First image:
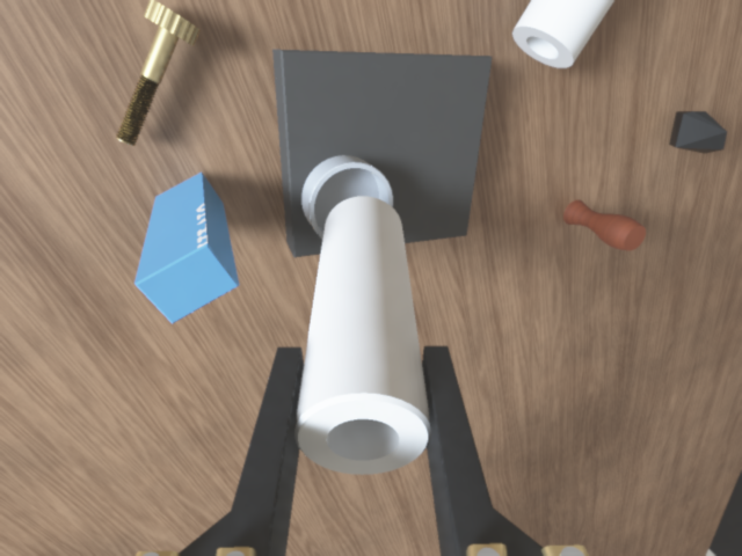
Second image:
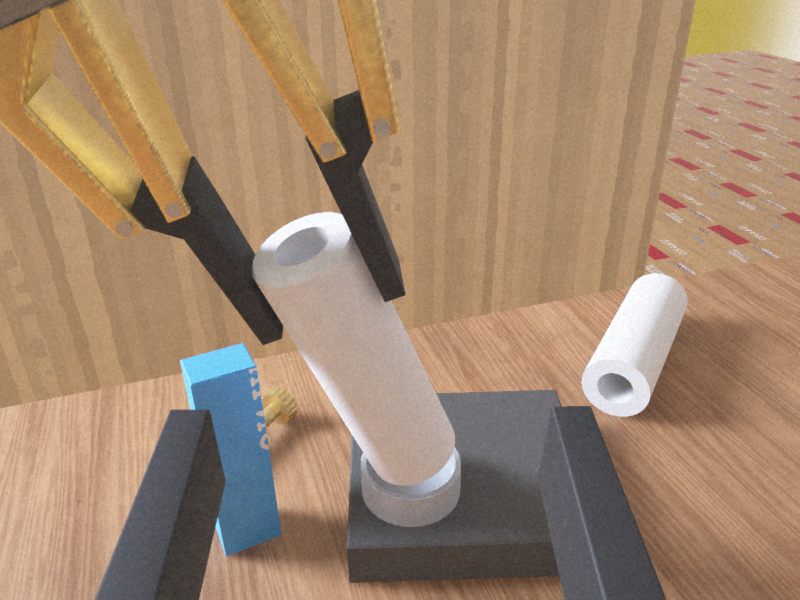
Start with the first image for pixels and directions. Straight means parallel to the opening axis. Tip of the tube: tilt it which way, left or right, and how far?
19° to the left
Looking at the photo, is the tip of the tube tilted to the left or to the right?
To the right.
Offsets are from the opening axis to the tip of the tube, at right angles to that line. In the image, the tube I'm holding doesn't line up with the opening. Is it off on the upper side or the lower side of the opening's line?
lower
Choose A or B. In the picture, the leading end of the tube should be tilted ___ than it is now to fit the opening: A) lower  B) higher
A
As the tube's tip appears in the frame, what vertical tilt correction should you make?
Tip tilted down
